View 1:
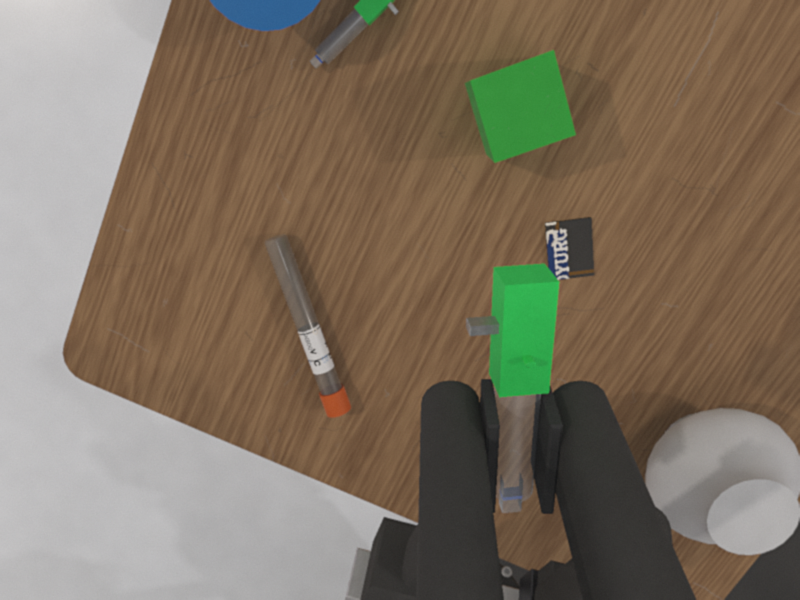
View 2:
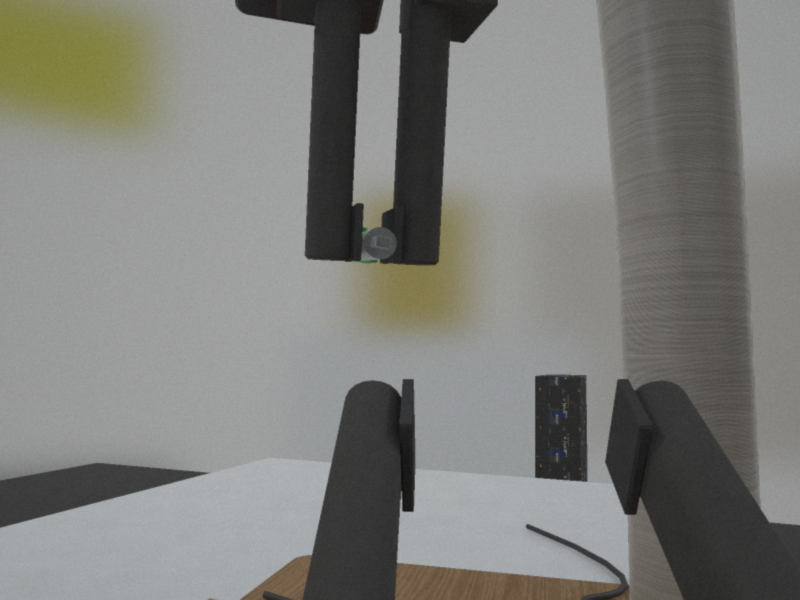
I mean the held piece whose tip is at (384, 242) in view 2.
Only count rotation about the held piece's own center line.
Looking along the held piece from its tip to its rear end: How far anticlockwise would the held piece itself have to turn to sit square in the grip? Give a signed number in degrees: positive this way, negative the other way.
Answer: +9
